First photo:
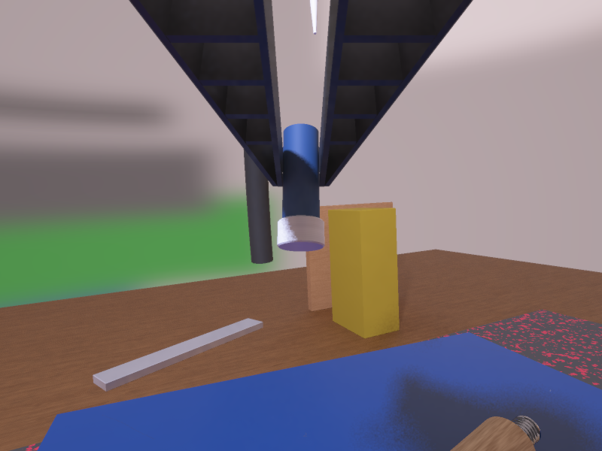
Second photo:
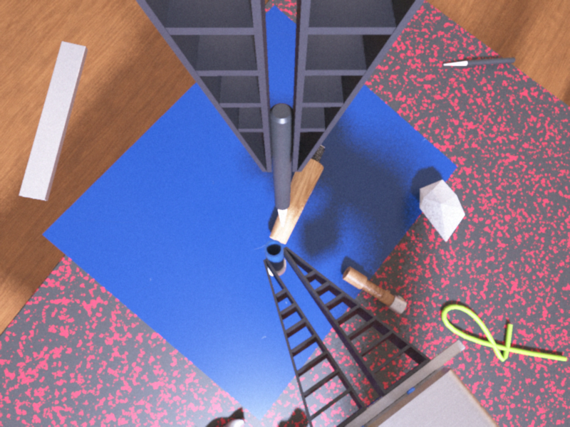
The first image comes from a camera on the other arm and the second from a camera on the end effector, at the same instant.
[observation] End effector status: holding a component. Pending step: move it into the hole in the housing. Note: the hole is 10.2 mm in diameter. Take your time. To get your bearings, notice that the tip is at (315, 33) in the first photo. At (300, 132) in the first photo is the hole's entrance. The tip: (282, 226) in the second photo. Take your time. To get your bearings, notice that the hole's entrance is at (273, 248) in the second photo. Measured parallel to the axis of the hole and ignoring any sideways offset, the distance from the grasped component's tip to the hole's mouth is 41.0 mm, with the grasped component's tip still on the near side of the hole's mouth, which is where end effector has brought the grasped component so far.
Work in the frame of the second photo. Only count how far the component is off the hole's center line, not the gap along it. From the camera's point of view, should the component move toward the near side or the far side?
Toward the far side.

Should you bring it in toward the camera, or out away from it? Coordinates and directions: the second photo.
Out away from it

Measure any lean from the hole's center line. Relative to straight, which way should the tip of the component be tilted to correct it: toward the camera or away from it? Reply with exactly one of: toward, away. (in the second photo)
toward

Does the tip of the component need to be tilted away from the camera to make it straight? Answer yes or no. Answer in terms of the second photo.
no
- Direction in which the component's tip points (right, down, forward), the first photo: [0.02, 0.98, -0.20]
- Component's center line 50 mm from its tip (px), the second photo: (282, 190)
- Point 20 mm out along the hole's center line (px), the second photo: (272, 237)
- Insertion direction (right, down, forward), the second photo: [0.01, 0.43, 0.90]
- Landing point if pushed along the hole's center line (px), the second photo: (283, 249)
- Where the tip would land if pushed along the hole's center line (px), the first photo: (316, 126)

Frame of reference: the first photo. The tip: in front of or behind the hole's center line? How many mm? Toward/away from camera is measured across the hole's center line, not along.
In front, 4.2 mm

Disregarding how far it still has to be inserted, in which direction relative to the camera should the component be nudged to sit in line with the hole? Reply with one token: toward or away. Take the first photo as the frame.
away
